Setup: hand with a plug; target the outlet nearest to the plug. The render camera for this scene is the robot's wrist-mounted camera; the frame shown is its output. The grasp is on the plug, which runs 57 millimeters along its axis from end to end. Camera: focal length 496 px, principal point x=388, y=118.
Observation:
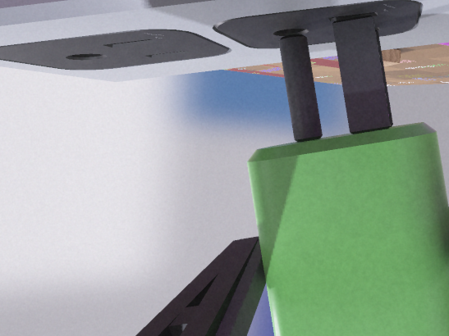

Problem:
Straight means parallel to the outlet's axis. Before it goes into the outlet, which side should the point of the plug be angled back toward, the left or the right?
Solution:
It should be angled back toward the right.
